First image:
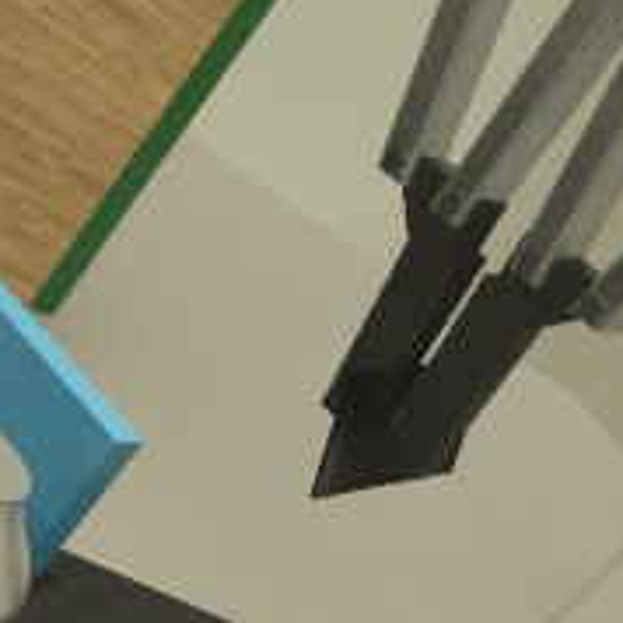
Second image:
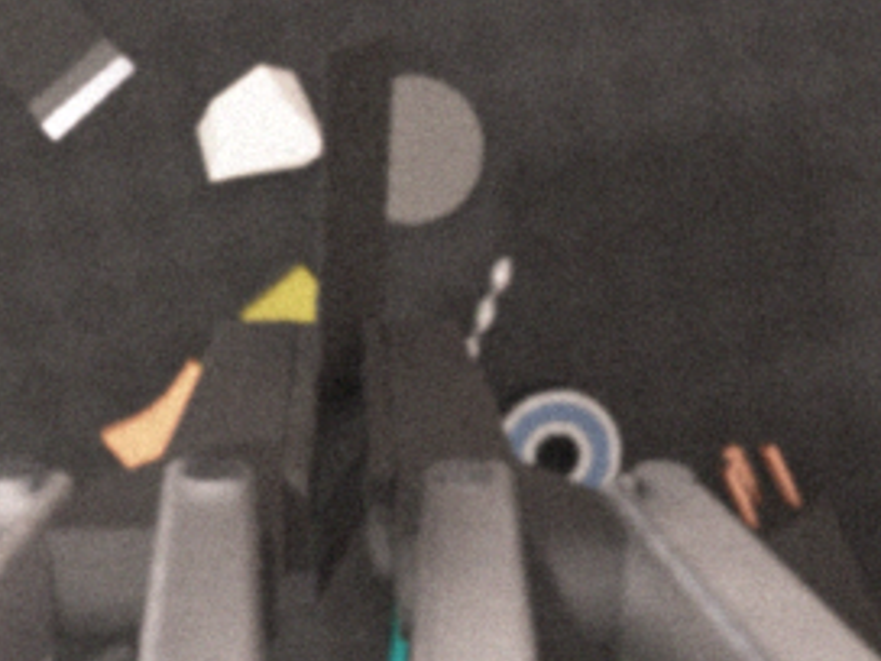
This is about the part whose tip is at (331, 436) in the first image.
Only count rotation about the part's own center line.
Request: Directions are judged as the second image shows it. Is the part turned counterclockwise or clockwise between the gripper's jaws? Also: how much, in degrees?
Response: 15° clockwise
